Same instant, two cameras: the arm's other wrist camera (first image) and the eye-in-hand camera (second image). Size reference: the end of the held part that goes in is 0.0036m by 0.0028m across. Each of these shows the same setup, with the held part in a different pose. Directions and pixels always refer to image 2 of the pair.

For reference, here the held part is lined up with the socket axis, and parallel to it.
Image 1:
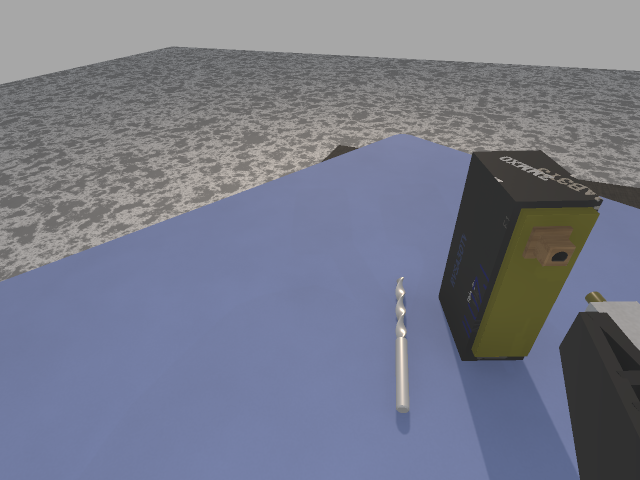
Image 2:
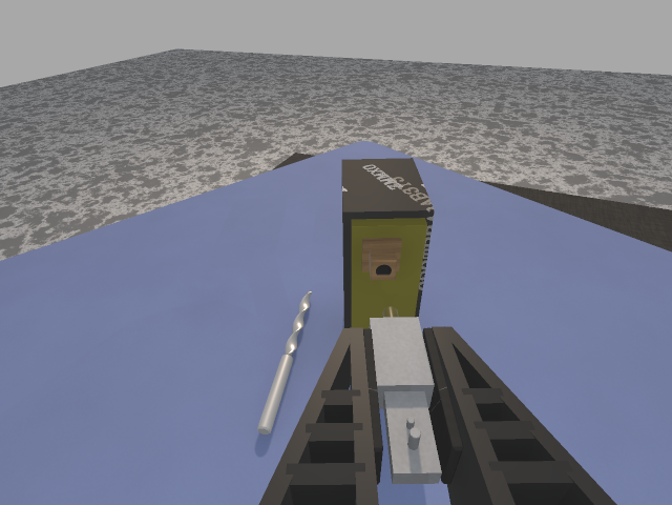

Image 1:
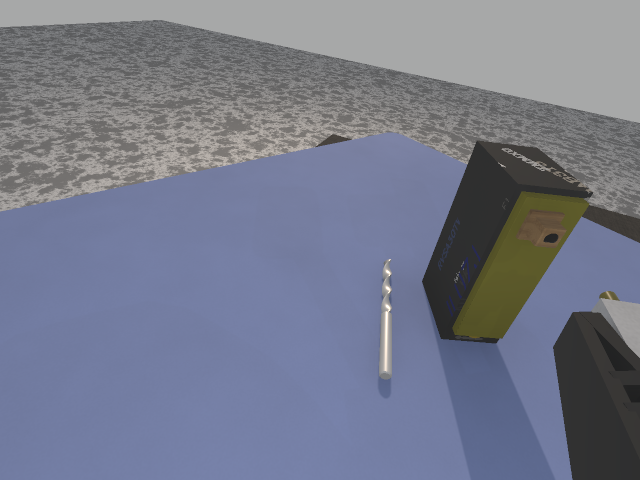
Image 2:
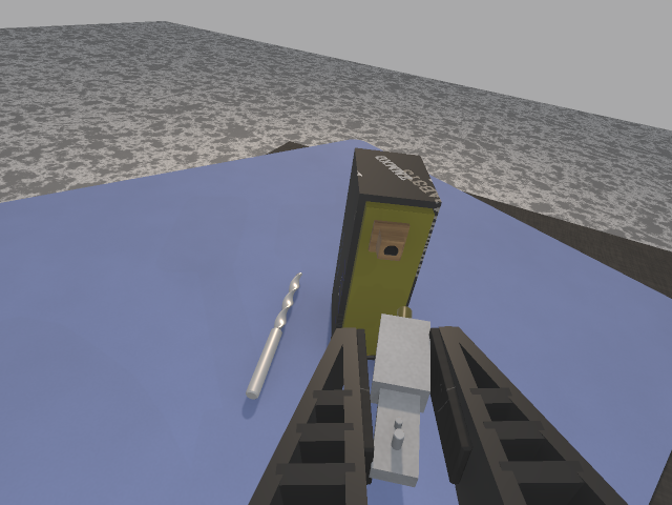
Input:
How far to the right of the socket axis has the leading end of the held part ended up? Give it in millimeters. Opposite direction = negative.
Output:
0
